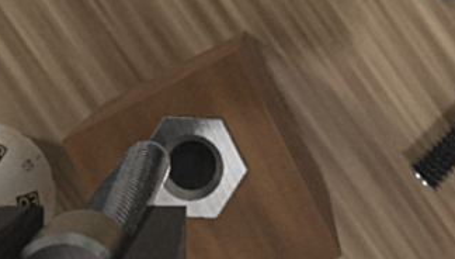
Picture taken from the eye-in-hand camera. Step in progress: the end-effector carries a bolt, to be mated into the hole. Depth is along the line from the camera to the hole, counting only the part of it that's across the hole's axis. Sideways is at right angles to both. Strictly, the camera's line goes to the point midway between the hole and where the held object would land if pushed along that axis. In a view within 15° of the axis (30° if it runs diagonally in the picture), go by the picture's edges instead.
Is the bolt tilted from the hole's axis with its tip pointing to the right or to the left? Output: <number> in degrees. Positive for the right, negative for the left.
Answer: 0.4
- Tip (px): [147, 163]
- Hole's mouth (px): [190, 167]
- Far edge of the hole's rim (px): [179, 190]
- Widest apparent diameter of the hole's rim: 51 px
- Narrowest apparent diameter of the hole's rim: 50 px
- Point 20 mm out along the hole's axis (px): [180, 193]
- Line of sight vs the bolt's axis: 18.8°
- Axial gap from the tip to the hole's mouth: 3.2 mm
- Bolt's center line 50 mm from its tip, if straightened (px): [98, 243]
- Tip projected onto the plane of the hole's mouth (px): [149, 159]
